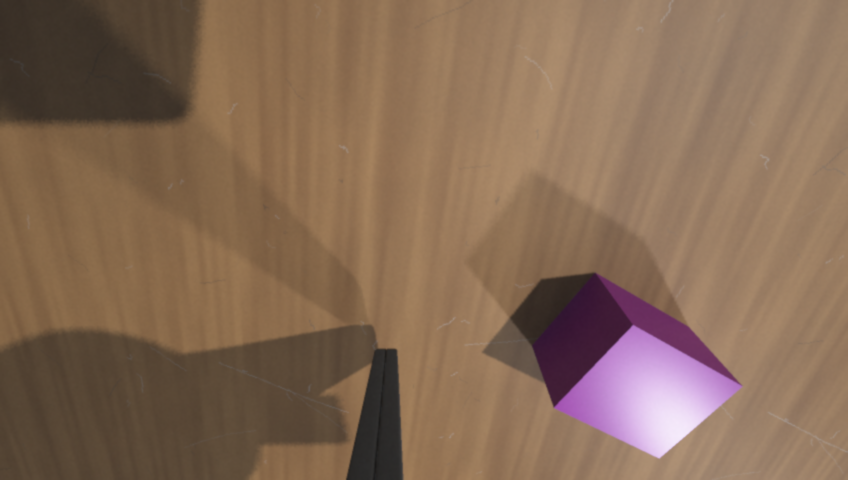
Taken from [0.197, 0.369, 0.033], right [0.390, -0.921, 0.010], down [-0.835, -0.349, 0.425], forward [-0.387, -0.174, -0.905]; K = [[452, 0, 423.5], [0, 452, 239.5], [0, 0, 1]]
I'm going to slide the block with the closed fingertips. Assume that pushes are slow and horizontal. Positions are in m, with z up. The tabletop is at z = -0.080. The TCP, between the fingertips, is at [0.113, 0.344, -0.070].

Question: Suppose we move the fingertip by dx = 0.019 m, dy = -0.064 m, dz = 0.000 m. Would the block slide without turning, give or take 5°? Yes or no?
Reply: No
